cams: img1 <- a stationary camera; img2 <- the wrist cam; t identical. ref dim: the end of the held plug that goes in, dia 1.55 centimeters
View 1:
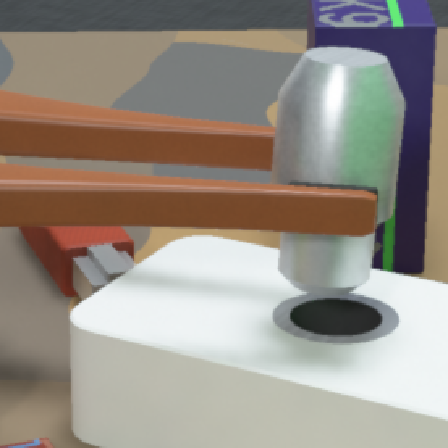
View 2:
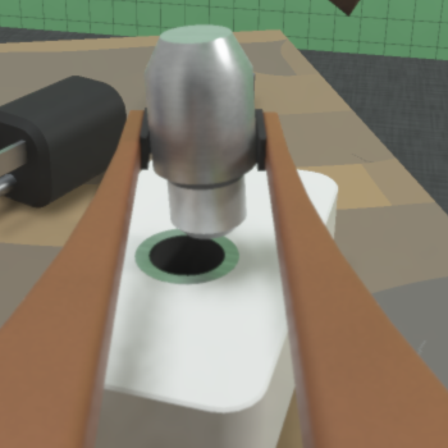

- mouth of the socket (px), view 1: (335, 317)
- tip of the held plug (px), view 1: (322, 284)
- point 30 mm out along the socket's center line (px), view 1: (341, 155)
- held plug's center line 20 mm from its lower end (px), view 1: (333, 173)
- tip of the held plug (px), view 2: (209, 226)
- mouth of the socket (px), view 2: (187, 254)
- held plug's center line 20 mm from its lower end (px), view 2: (202, 134)
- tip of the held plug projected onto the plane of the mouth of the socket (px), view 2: (209, 259)
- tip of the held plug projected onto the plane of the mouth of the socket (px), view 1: (321, 326)

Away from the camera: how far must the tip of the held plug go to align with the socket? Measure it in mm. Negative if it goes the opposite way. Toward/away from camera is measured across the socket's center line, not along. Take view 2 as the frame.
2

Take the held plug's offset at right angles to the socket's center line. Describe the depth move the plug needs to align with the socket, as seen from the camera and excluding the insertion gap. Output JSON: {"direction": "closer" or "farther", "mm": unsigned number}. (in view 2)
{"direction": "farther", "mm": 2}

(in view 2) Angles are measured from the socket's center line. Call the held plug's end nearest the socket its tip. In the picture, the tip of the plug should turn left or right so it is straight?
left

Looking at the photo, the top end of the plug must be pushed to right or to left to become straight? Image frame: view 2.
right

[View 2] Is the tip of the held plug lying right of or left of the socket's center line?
right

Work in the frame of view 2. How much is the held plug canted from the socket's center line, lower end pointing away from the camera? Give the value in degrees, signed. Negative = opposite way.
-3

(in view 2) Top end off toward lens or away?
away

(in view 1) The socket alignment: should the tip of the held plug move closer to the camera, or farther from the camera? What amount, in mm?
4 mm farther

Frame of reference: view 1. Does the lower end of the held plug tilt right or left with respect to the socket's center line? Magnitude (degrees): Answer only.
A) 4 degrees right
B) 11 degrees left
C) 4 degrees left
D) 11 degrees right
C

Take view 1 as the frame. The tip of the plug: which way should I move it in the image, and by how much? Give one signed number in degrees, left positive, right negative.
-4°
